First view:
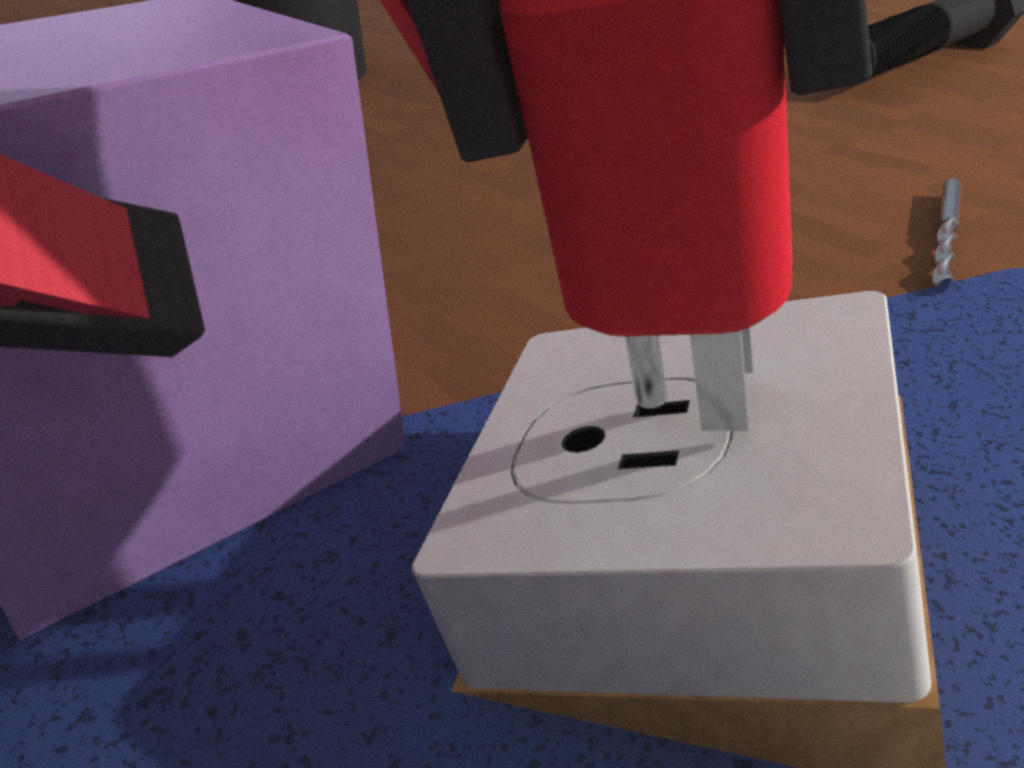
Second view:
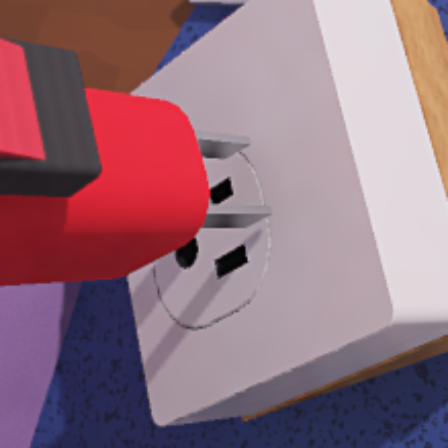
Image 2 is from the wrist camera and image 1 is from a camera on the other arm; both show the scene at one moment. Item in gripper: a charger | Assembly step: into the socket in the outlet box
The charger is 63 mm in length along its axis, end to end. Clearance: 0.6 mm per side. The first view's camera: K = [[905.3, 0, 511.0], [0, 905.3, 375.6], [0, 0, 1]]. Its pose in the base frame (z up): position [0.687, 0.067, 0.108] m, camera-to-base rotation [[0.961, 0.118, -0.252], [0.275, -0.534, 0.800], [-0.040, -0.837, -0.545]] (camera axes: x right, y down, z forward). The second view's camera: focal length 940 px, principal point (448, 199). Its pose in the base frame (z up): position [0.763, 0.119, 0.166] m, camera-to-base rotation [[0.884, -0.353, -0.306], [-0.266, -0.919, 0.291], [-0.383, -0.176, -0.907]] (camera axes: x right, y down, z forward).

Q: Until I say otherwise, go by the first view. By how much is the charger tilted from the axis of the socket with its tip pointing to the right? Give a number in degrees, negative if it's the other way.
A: -4
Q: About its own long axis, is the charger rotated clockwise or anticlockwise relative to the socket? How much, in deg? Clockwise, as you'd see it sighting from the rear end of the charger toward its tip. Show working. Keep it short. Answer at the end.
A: Across its tip, its midline runs from (636, 400) to (750, 399)
Matched to the socket, that would run from (636, 400) to (750, 399)
So it's rolled about 0°
So: 0 degrees
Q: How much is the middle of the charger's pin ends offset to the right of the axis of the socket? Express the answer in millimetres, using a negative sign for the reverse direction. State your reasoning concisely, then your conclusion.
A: Tip at (692, 399), socket at (621, 436)
Gap along the axis ≈ 2.6 mm
Pushed straight in, it lands at (695, 414)
Its miss has a component of 77.8 px to the right
Scale that way ≈ 6.87 px/mm
Offset = 77.8 / 6.87 = 11.3 mm
So: 11.3
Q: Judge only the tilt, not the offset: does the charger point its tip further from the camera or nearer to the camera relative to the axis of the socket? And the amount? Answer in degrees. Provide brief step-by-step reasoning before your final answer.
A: If it were straight, the charger would be seen about 58° from end-on
It's seen about 51° from end-on
Its rear end leans 58 - 51 = 7° nearer to the camera, so its tip points further from the camera
So: 7 degrees further
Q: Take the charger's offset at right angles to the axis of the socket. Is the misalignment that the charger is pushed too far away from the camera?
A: Yes
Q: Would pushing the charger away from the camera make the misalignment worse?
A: Yes
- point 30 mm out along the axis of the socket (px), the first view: (568, 252)
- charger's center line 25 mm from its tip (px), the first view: (673, 251)
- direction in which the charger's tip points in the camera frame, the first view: [0.21, 0.78, 0.58]
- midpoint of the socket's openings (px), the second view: (206, 238)
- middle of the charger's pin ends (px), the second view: (227, 193)
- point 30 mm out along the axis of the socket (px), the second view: (50, 229)
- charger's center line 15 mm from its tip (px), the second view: (162, 191)
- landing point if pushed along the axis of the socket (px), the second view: (239, 195)
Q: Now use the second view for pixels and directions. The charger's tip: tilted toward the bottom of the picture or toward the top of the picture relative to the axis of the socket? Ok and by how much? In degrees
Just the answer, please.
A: 3 degrees up
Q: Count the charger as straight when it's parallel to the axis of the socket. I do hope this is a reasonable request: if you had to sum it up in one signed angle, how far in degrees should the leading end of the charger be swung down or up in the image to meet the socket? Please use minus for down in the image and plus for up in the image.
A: -3°
